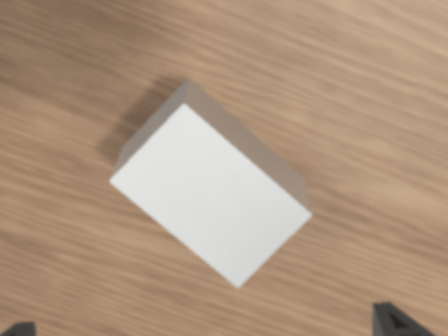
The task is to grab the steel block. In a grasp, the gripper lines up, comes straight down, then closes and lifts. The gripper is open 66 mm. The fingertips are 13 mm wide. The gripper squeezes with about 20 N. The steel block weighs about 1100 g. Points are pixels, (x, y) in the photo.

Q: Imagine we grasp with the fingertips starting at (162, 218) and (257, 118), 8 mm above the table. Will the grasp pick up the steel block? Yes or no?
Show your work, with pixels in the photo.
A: Way in: clear.
The fingers overlap it by 32 mm from their tips.
Width at the pads: 46 mm
Once gripped, the pads press on it head-on.
Weight: about 1100 g
Center of mass: (212, 179), 2 mm horizontally from the middle of where it's gripped
The pads can hold that.
Answer: Yes
